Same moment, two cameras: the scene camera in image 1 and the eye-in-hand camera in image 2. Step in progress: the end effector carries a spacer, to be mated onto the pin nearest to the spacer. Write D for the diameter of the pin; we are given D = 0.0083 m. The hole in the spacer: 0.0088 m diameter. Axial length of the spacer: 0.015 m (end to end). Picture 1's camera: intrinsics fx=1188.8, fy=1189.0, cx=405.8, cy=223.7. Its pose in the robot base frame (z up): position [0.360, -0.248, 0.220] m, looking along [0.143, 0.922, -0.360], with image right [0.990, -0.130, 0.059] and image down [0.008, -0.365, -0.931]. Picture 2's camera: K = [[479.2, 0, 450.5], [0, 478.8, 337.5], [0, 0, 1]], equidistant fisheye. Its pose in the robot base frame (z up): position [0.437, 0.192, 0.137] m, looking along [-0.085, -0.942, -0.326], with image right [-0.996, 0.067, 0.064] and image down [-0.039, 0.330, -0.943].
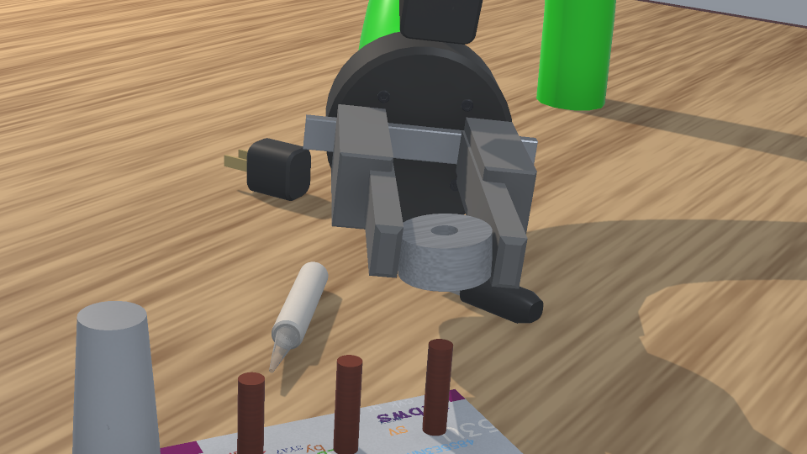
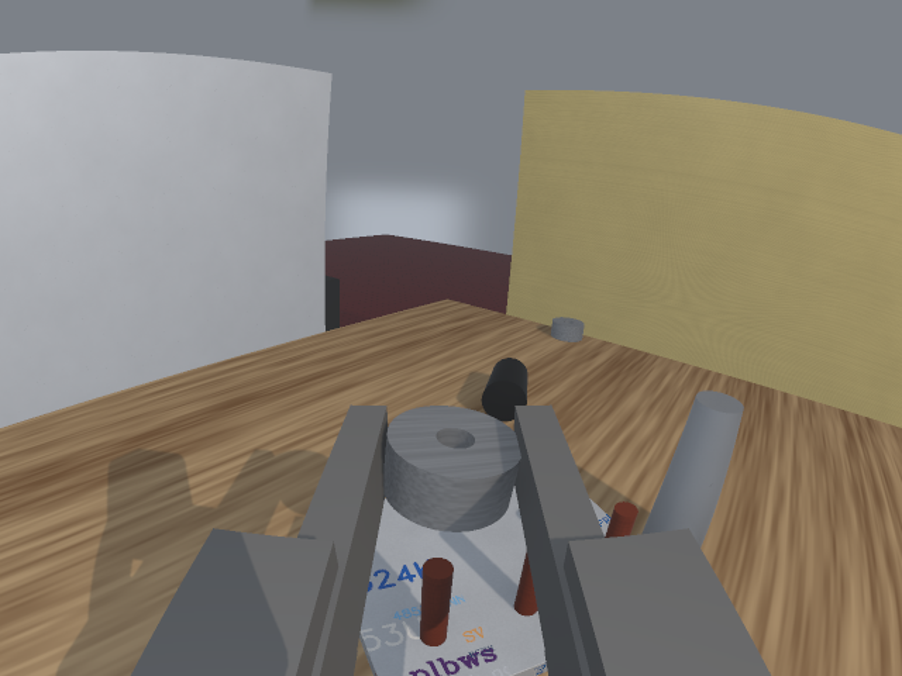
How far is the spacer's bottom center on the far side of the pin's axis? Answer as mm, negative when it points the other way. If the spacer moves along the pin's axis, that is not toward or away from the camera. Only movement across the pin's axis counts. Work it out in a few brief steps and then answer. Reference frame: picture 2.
Picture 2: bottom at [446, 489], pin at [438, 568]
Picture 1: bottom at [444, 272], pin at [440, 344]
Let g be the gap along the axis, d the offset away from picture 2's camera, and s the offset to the right in picture 2
s ≈ 0.6 mm
In picture 2 it looks 18.9 mm out along the axis: 0.69 g + 0.73 d = 18.9
In picture 1 it looks 23.2 mm out along the axis: 0.89 g - 0.45 d - 0.04 s = 23.2
Solving: g = 26.5 mm, d = 0.8 mm
So: 0.8

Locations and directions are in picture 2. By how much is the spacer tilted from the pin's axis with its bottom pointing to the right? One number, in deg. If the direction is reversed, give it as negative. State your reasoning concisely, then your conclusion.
Bottom at [446, 489]
10 mm back along its center line: [452, 455]
If it were straight, that would be at [449, 455]
The difference has a component of 3.4 px to the right
At about 4.41 px/mm, that's 3.4 / 4.41 = 0.8 mm
Its top leans asin(0.8 / 10) = 5° that way, so its bottom points to the left
So: -5
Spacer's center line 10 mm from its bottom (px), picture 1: [444, 244]
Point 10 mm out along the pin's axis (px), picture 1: [443, 317]
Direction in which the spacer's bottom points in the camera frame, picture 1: [0.02, 0.93, 0.36]
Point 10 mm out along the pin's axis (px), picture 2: [440, 541]
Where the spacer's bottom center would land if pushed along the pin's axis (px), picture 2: [440, 565]
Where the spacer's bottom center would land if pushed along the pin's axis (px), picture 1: [439, 345]
